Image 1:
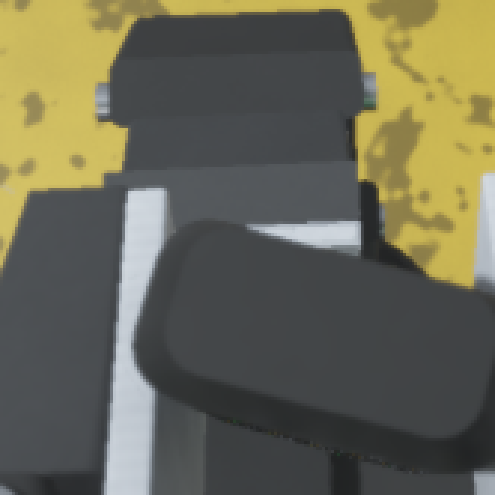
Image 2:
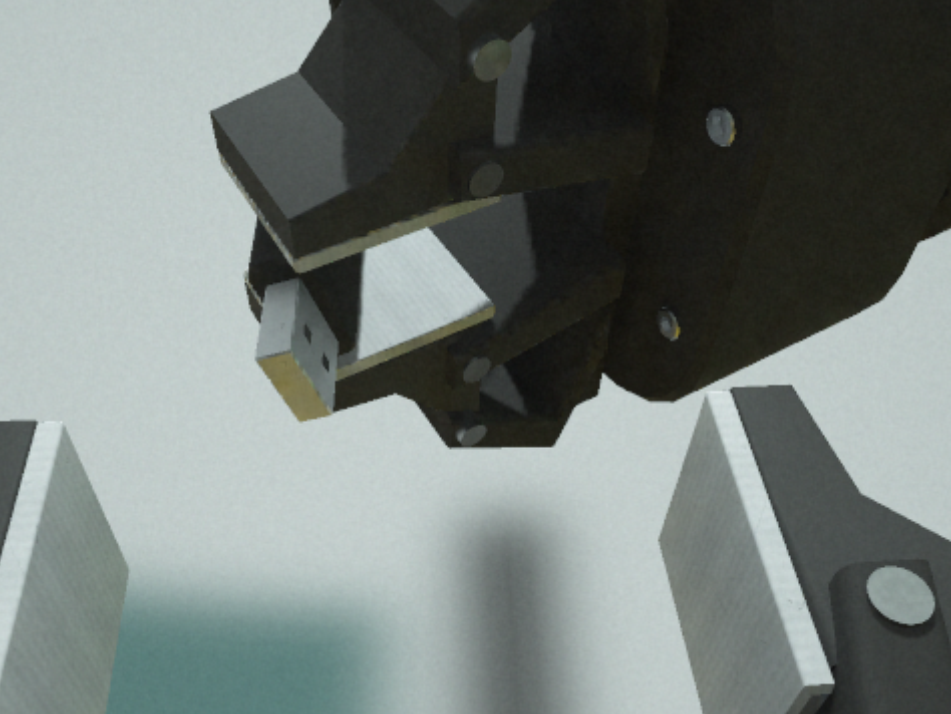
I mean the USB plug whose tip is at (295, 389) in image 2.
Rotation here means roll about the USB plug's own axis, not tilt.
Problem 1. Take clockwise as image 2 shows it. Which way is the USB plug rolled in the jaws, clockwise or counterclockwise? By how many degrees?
Counterclockwise, 18°
